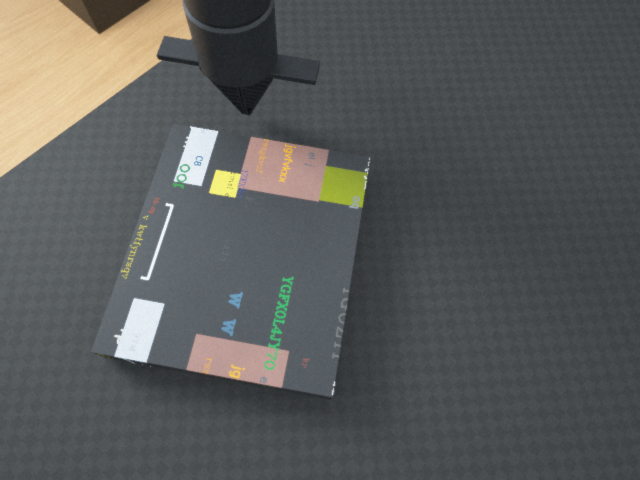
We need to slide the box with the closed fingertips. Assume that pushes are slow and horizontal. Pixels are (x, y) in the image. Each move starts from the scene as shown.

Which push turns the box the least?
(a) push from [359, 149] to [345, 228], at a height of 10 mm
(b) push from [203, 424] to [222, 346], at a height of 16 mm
(b)

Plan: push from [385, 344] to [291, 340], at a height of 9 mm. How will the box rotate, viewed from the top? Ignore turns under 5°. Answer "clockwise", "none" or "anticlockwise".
clockwise

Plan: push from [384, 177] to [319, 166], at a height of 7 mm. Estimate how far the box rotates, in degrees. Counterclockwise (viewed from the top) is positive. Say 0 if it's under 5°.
16

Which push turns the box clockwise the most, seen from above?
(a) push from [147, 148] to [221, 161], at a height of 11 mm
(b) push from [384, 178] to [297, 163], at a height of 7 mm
(a)

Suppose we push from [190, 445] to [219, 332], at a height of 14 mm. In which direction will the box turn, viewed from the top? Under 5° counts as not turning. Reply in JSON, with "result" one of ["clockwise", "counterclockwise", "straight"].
{"result": "straight"}

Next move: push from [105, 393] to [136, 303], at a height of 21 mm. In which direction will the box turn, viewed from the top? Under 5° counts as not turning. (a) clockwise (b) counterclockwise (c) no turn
a
